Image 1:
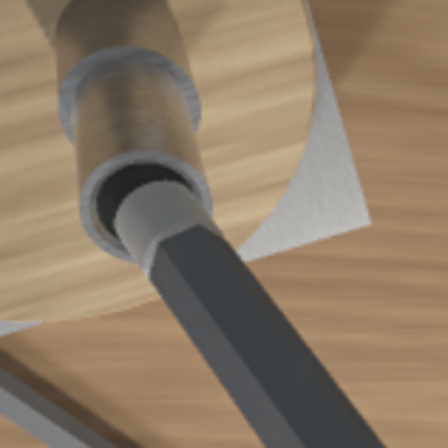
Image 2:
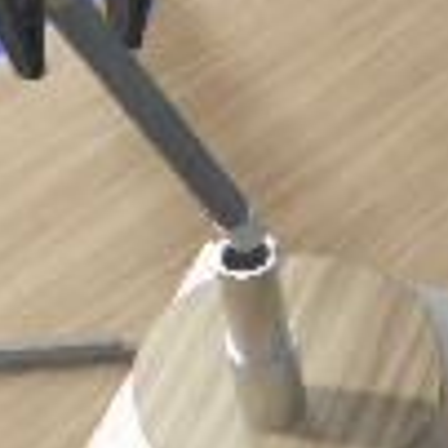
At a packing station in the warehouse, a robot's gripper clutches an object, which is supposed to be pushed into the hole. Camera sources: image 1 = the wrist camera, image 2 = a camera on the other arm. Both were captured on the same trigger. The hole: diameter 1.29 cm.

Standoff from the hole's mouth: 9 mm
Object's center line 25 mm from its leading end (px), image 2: [207, 182]
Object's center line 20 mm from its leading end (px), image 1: [219, 301]
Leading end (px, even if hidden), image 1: [153, 211]
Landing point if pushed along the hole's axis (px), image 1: [148, 184]
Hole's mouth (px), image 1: [147, 208]

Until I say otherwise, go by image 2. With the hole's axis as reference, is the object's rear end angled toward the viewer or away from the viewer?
Toward

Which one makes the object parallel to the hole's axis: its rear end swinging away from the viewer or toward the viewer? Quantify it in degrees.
5 degrees away
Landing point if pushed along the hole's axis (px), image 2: [254, 259]
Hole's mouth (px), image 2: [245, 253]
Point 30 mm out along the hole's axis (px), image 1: [165, 318]

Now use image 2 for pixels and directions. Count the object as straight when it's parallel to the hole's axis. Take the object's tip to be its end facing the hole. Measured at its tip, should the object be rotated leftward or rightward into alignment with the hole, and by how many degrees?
Leftward, 20°

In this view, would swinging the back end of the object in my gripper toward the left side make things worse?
Yes
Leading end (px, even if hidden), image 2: [250, 236]

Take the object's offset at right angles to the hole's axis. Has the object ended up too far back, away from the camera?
No

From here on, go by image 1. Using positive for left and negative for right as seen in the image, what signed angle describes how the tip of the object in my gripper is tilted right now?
17°

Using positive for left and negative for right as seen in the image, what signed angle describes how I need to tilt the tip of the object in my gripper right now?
-17°
